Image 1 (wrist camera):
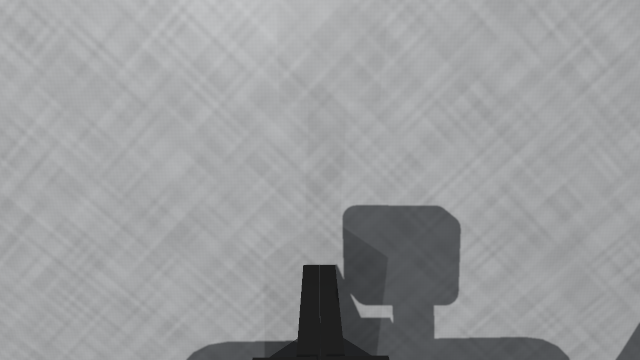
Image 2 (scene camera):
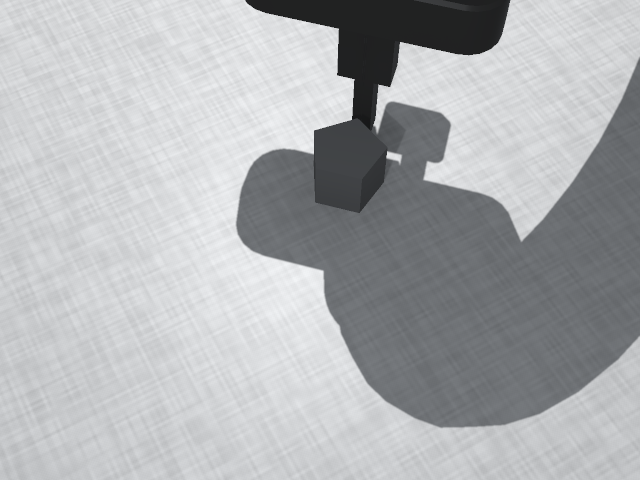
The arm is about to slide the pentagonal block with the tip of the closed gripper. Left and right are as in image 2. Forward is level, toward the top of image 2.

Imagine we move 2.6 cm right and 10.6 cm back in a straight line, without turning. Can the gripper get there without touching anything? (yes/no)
no
